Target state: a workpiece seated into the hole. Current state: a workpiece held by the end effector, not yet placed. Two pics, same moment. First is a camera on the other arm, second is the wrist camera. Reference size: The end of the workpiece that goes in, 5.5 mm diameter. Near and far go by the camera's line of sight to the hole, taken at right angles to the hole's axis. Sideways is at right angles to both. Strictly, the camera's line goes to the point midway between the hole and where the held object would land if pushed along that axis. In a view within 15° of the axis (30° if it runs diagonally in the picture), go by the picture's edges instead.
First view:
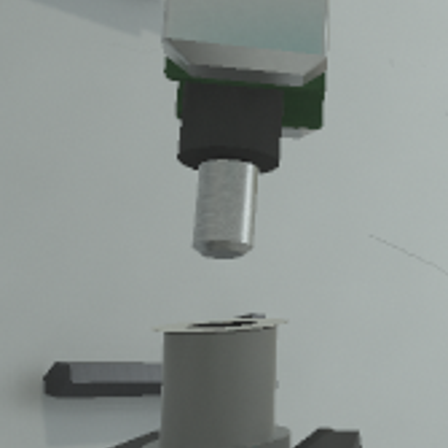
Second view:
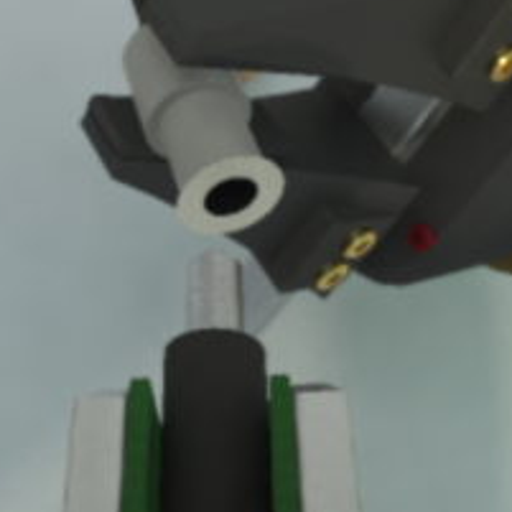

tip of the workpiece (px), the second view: (214,261)
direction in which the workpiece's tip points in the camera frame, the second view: [-0.03, -0.62, 0.78]
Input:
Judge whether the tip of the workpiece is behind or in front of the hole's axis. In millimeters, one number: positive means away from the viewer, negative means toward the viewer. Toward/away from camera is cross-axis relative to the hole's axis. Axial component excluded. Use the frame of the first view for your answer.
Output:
4.2
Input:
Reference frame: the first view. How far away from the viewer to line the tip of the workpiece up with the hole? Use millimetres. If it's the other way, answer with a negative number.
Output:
-4.2
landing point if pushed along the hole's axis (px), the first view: (220,321)
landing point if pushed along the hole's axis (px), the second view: (193,209)
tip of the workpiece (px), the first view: (222,254)
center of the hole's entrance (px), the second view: (230,196)
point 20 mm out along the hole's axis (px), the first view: (227,137)
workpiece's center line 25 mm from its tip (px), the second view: (215,492)
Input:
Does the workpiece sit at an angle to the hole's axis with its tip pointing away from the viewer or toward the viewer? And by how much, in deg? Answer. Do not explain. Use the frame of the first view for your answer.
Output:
toward, 16.9°
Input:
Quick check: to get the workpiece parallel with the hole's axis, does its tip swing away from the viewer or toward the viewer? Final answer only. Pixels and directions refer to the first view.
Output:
away
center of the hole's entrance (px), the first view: (222,325)
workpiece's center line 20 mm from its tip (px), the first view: (235,90)
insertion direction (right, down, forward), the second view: [-0.32, -0.60, 0.74]
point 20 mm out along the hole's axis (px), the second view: (297,349)
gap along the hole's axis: 7.4 mm
